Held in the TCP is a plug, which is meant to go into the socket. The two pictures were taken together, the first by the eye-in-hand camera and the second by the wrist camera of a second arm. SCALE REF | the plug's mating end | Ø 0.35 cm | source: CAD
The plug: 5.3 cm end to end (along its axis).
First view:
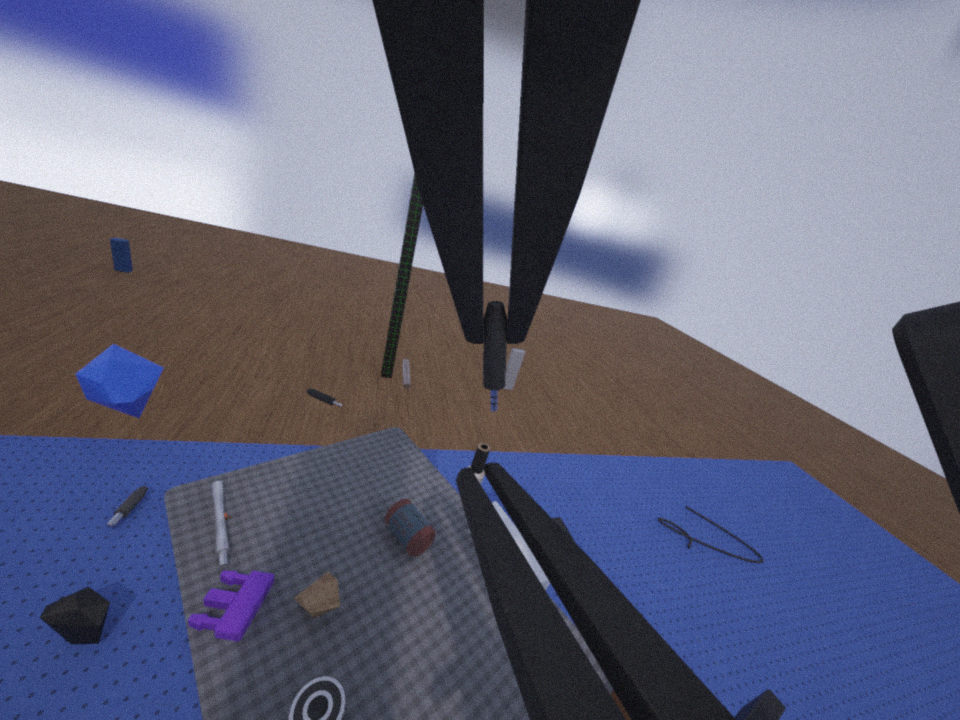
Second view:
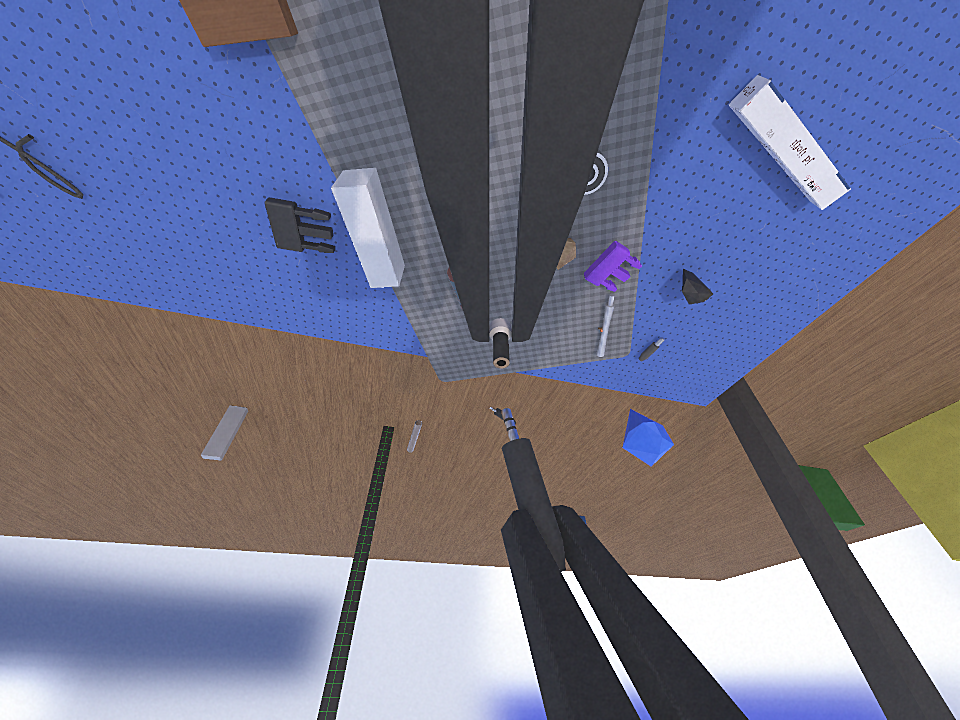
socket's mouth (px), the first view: (484, 446)
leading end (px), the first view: (493, 410)
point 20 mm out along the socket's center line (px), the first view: (495, 414)
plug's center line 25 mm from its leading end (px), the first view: (494, 363)
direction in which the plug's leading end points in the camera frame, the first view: [-0.01, 0.90, 0.43]
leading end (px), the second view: (505, 409)
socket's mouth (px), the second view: (501, 363)
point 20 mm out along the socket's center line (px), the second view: (502, 403)
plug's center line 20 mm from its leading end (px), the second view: (521, 461)
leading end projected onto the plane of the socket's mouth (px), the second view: (503, 364)
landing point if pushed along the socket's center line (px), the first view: (481, 445)

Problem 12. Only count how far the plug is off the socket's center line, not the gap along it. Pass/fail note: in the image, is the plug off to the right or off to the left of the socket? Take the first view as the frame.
Off to the left

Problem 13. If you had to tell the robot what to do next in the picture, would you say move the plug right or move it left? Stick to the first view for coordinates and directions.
I'd say move it right.

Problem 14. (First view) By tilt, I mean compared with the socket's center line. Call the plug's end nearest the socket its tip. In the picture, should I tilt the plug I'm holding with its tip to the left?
Yes

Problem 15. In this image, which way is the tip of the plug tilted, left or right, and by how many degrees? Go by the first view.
Right, 15 degrees

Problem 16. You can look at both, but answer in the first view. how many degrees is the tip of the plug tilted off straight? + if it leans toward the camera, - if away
-4°

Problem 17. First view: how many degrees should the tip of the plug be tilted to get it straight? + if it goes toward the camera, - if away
+4°
